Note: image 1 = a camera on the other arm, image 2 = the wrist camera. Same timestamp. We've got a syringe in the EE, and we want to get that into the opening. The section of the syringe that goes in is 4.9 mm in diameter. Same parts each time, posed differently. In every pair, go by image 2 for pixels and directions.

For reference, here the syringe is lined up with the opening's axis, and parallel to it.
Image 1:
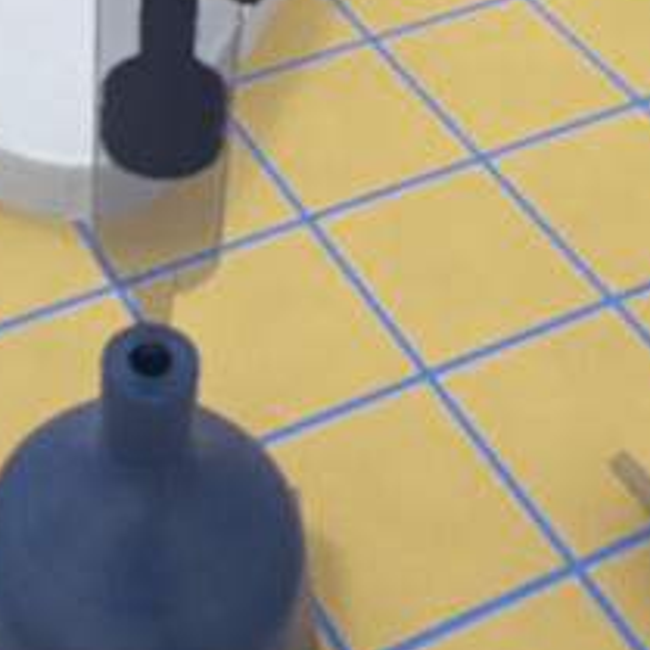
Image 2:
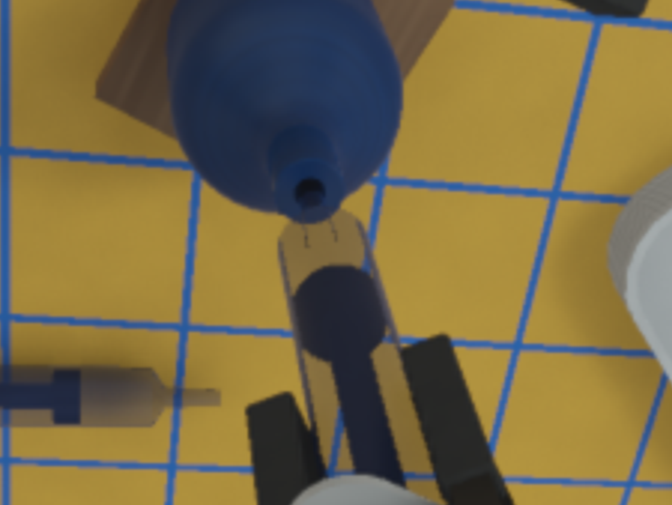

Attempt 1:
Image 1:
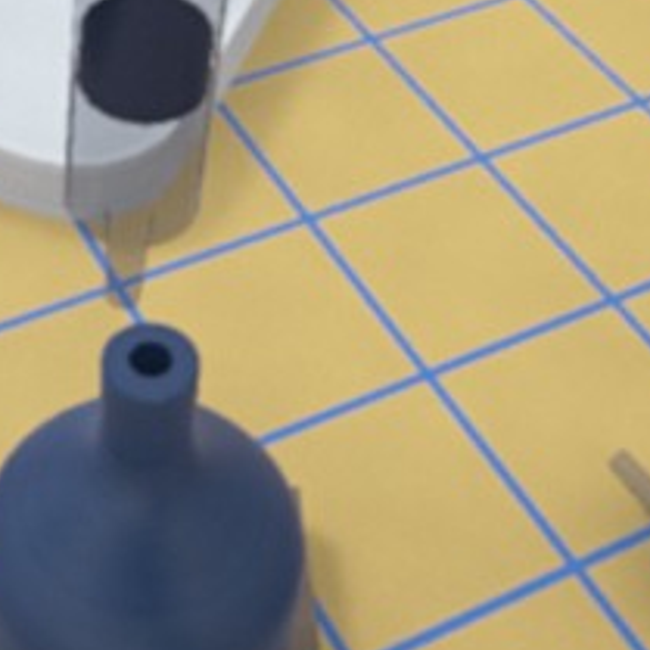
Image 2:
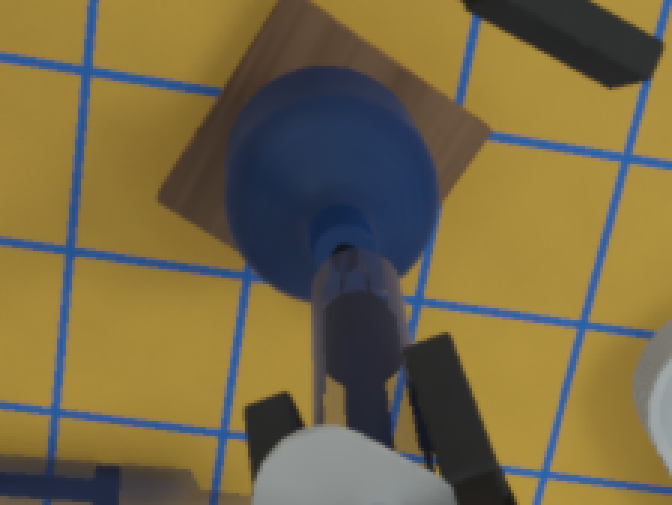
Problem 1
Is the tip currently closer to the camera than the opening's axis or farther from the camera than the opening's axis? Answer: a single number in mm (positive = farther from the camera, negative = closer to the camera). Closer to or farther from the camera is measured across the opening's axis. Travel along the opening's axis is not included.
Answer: -4.0

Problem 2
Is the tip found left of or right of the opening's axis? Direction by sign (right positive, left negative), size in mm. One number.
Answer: 1.2
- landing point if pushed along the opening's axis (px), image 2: (347, 234)
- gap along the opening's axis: 13.8 mm
